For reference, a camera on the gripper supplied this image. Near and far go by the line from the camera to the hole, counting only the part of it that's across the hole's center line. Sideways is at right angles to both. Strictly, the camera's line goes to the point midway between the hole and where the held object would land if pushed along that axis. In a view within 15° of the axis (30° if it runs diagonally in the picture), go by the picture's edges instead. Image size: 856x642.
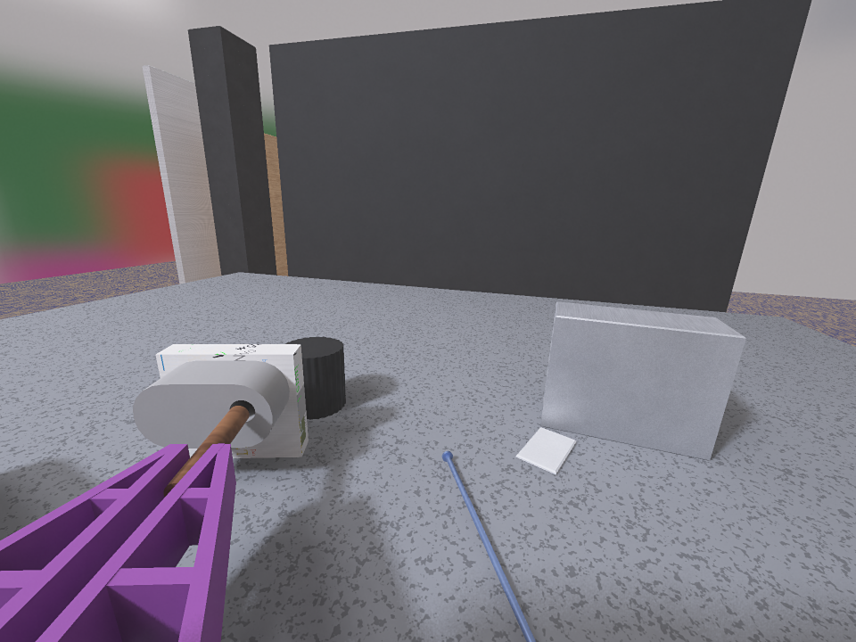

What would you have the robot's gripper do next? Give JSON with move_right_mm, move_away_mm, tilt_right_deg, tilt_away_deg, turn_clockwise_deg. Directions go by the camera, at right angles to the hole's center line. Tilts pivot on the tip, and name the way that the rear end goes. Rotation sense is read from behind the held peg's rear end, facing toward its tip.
{"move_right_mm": 0.2, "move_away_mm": 0.3, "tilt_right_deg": -1, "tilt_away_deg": 0, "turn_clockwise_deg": 0}
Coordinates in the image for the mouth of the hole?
(242, 411)
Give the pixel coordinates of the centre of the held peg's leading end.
(239, 414)
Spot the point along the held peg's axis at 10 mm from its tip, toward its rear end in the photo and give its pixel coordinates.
(225, 432)
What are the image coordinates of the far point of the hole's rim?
(235, 419)
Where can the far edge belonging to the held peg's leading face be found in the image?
(233, 420)
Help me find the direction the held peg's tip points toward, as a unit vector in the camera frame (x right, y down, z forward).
[-0.08, -0.29, 0.95]
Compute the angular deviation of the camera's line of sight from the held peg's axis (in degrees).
37 deg
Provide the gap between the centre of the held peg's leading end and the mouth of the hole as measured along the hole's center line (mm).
2.4 mm
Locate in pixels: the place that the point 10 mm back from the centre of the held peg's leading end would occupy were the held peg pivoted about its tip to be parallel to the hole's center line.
(224, 432)
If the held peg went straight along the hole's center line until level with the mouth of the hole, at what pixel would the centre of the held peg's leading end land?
(242, 410)
